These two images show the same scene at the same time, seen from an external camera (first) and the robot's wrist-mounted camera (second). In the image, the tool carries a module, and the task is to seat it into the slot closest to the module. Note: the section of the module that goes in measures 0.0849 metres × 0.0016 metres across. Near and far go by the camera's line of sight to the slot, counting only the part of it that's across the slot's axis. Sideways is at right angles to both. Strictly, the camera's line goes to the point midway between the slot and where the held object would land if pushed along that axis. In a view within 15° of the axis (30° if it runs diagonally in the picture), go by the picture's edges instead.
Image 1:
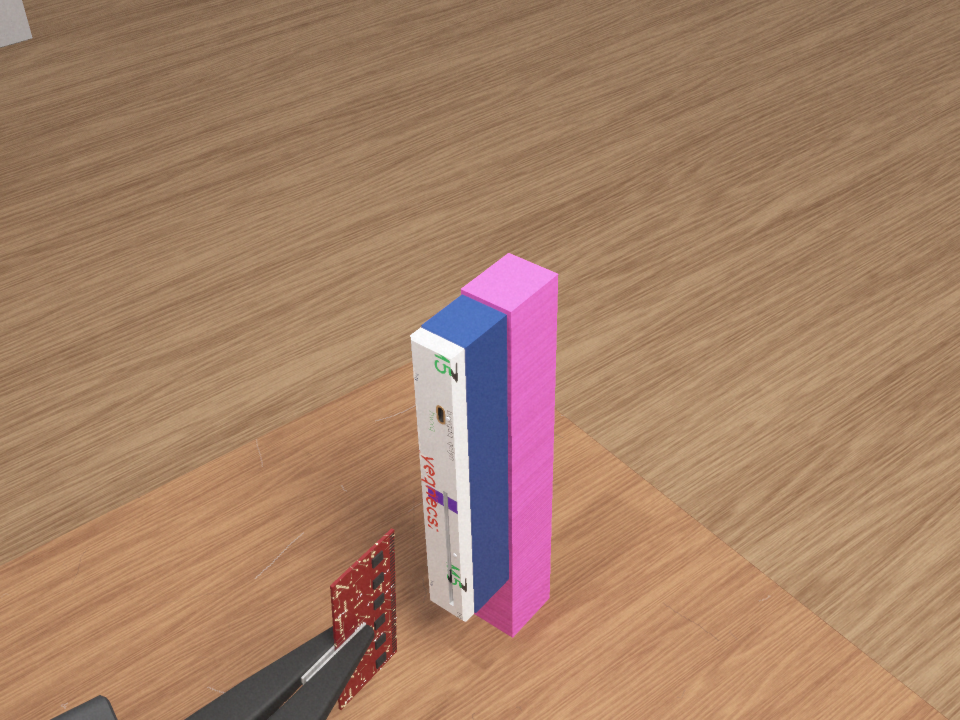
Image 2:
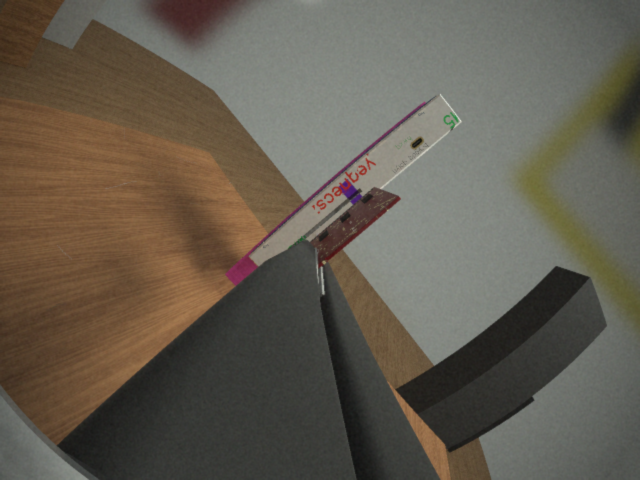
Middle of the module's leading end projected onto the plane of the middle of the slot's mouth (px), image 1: (448, 541)
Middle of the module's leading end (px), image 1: (394, 592)
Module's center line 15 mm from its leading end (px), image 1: (375, 611)
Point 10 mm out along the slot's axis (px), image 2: (311, 233)
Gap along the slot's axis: 41 mm
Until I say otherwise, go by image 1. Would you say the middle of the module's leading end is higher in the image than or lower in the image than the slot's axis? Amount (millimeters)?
4 mm higher
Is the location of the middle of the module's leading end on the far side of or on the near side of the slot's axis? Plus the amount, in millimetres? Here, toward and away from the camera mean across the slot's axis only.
6 mm to the near side
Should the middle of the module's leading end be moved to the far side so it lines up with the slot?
Yes
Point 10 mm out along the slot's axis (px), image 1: (435, 563)
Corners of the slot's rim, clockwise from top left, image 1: (443, 491), (447, 494), (453, 605), (449, 602)
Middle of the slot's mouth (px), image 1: (448, 551)
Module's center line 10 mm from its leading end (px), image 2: (315, 243)
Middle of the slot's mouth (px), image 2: (313, 229)
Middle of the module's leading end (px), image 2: (315, 238)
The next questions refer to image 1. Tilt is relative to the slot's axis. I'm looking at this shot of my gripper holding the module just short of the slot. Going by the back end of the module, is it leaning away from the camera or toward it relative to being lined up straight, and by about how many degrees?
Toward the camera, 6°
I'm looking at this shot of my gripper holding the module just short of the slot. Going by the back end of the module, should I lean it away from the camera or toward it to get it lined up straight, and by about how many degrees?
Away from the camera, 6°
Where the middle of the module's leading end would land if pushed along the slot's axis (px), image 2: (321, 223)
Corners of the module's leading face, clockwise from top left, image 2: (262, 282), (371, 189), (373, 191), (264, 284)
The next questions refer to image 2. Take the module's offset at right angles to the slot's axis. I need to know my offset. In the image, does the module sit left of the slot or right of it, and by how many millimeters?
Right of it, 6 mm
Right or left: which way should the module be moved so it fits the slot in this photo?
left
